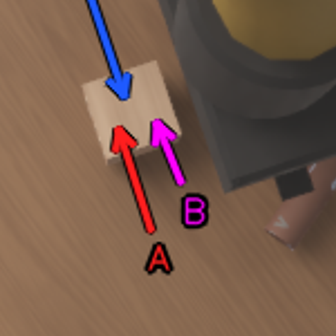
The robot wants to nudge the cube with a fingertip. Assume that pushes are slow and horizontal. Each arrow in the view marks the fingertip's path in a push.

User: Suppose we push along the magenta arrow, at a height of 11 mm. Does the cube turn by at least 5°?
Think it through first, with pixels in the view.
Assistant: The push goes from [180, 181] to [157, 123].
In the view, it goes mostly up.
The center of mass is at [131, 114].
The push's line passes right of the center of mass.
Pushing up, right of the center of mass, turns it counterclockwise.
Answer: Yes
